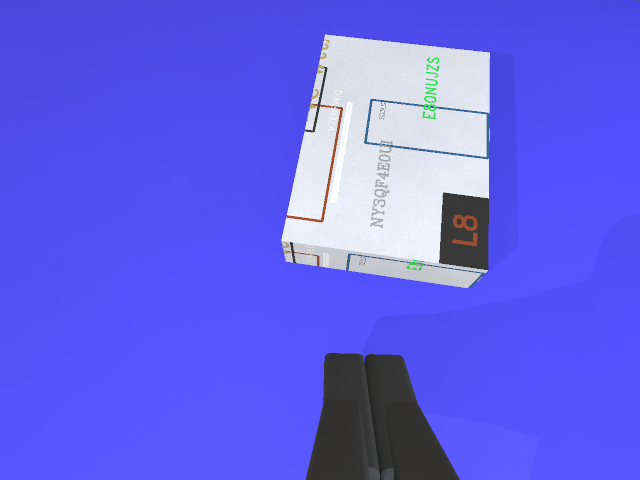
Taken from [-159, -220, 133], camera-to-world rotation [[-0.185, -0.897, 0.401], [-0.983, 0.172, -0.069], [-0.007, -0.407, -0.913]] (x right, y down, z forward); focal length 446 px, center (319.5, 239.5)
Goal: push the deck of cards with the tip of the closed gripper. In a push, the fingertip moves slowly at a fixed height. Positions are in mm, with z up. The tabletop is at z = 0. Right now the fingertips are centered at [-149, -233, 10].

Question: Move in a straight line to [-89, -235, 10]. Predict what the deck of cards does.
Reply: It slides, and turns clockwise by about 15° (seen from above).
